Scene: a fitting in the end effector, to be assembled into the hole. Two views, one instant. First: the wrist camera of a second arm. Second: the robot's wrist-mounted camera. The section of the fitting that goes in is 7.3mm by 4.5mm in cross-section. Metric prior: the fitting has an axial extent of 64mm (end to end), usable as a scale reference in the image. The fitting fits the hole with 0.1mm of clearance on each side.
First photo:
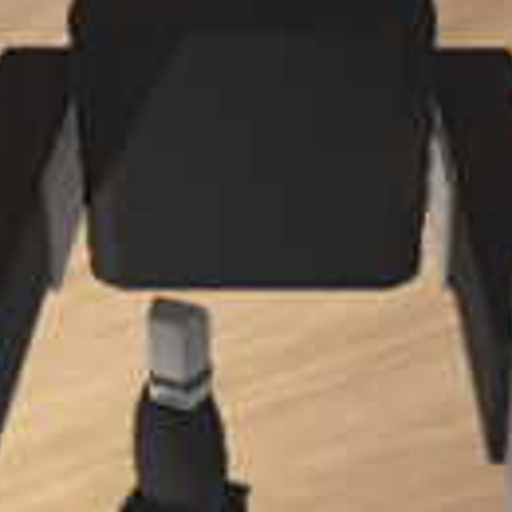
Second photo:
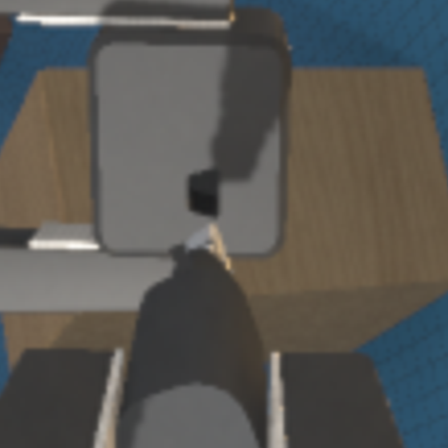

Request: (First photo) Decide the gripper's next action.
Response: Twist the fitting 20° clockwise, as seen from its tail end. Shift the fitting 3.8 mm to the right and 1.4 mm toward the viewer. Then slide it straight in.
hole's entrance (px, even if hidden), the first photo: [203, 207]
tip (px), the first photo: [173, 310]
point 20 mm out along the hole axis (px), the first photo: [209, 354]
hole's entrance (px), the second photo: [202, 193]
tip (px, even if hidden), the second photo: [207, 250]
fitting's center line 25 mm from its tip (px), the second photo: [203, 315]
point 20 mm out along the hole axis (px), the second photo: [199, 234]
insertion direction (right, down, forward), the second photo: [-0.01, -0.42, 0.91]
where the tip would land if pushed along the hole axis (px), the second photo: [209, 219]
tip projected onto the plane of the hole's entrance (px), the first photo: [167, 201]
